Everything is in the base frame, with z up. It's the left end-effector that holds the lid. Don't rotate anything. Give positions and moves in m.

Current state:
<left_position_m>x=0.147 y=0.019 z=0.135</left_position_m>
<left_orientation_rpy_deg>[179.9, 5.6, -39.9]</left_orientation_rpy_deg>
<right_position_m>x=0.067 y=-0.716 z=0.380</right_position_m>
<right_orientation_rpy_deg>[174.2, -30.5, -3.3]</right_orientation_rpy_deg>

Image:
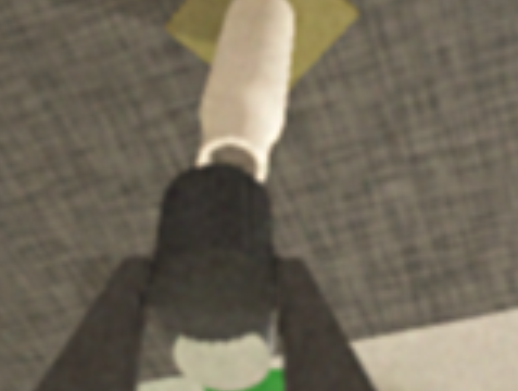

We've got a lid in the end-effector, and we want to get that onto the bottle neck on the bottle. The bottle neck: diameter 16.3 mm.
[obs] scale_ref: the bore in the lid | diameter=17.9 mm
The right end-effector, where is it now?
x=0.067 y=-0.716 z=0.380

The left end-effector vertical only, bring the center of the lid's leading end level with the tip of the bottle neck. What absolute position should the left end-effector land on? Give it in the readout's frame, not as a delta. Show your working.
Now at x=0.147 y=0.019 z=0.135
Move by x=0.000 y=0.000 z=-0.024
x: 0.147 + 0.000 = 0.147
y: 0.019 + 0.000 = 0.019
z: 0.135 - 0.024 = 0.111
Answer: x=0.147 y=0.019 z=0.111

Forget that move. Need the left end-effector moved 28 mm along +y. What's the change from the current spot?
x=0.000 y=0.028 z=0.000
